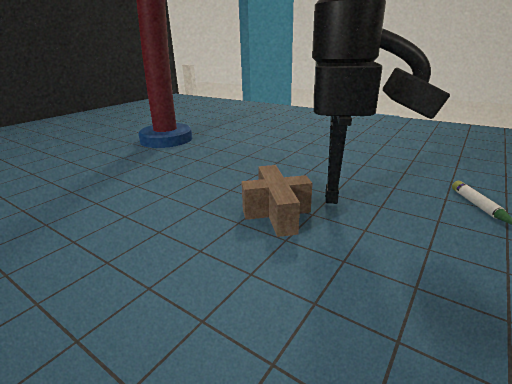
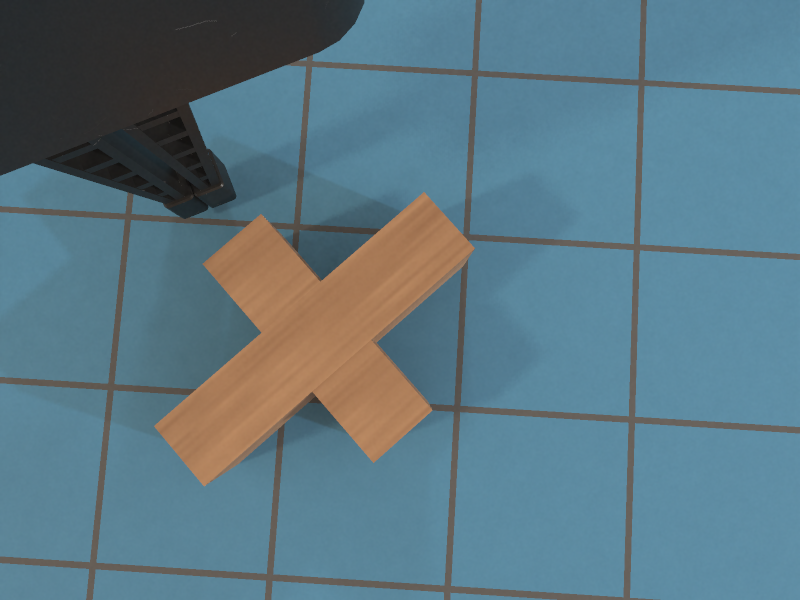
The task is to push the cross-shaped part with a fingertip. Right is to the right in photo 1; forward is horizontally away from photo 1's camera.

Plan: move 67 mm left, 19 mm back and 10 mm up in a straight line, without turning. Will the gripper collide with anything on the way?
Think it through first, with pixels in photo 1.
Path of the gripper's tip: (331, 199) to (266, 201)
Height above the table: 7 mm to 17 mm
After 18 mm, a finger hits the cross-shaped part at (310, 203).
Answer: Yes
